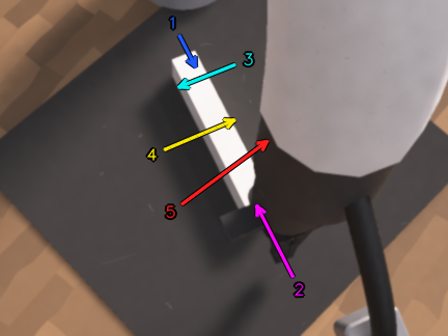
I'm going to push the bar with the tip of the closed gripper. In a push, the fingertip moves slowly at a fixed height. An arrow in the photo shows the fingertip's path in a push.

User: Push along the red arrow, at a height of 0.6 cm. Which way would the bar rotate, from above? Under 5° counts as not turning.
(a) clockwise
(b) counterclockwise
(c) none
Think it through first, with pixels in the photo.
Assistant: The push goes from [182, 203] to [266, 141].
In the photo, it goes mostly right.
The center of mass is at [220, 137].
The push's line passes below the center of mass.
Pushing right, below the center of mass, turns it counterclockwise.
Answer: b
